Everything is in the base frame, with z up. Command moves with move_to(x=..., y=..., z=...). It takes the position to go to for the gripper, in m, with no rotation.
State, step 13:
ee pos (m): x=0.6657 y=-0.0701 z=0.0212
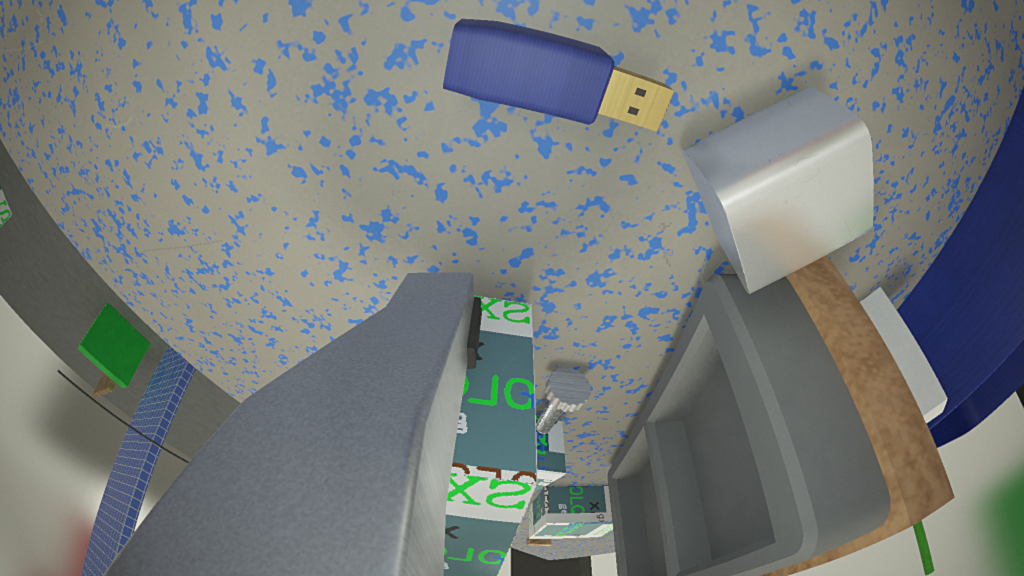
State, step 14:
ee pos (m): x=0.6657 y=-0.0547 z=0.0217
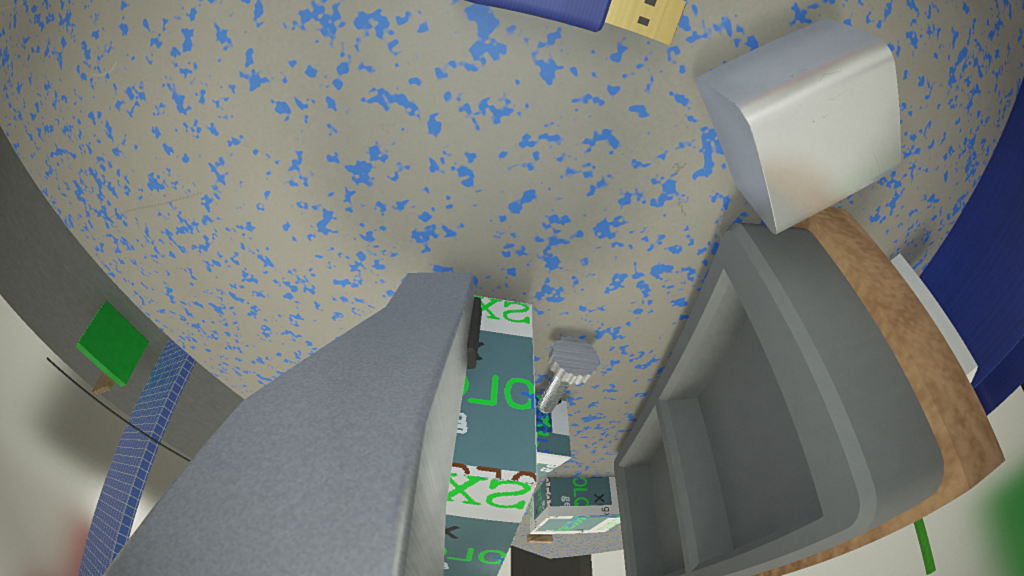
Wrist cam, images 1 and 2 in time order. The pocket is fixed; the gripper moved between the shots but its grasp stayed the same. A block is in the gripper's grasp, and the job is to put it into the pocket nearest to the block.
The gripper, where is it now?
x=0.6657 y=-0.0547 z=0.0217
